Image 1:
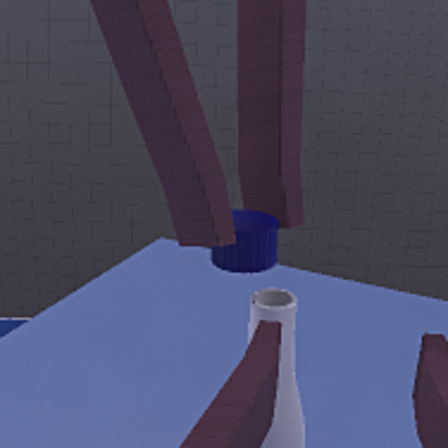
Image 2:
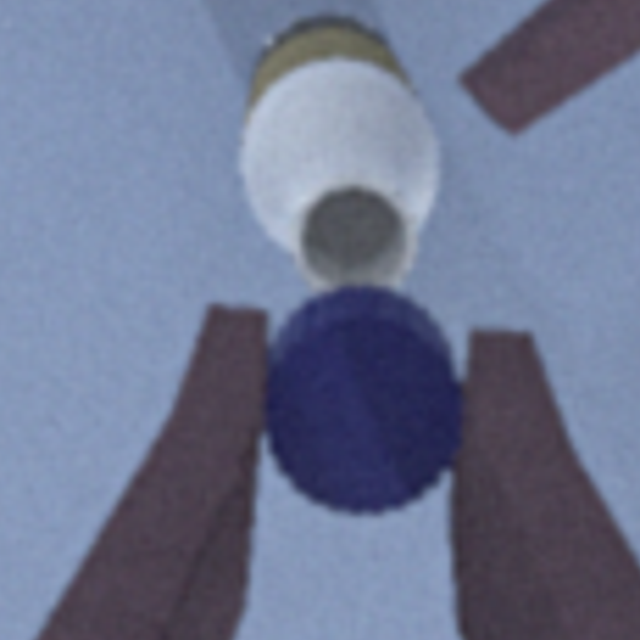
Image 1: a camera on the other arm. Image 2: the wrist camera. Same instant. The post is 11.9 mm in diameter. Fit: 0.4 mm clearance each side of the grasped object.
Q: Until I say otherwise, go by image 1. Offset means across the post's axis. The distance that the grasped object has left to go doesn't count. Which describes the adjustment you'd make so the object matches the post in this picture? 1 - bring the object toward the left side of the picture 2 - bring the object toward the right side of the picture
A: 2
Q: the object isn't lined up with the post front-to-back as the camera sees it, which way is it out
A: back, away from the camera
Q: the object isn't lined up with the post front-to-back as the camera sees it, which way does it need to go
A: forward, toward the camera
